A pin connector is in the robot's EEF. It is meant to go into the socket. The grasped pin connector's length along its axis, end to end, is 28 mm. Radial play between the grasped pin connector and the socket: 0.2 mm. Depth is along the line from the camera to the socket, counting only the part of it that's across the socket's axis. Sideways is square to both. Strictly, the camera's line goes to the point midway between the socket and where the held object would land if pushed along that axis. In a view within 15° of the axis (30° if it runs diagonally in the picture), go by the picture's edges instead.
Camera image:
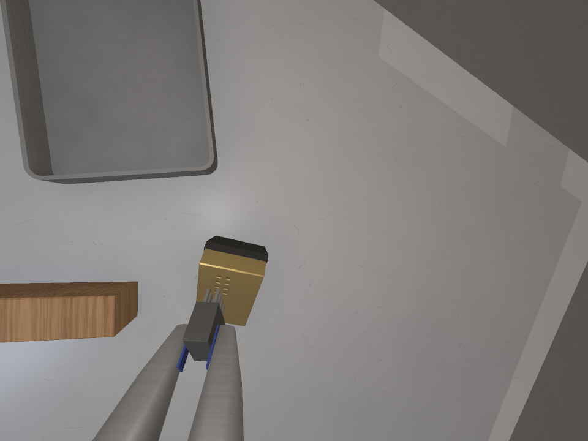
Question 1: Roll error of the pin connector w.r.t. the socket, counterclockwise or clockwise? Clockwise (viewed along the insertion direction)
counterclockwise
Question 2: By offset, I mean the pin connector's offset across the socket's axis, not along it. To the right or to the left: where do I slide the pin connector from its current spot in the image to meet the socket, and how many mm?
To the right, 1.1 mm
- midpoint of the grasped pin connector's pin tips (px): (216, 297)
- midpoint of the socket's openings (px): (222, 285)
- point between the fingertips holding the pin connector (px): (206, 326)
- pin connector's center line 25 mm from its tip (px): (202, 344)
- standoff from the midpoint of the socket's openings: 7.9 mm
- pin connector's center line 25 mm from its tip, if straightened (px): (202, 345)
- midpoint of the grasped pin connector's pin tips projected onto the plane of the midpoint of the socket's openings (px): (220, 285)
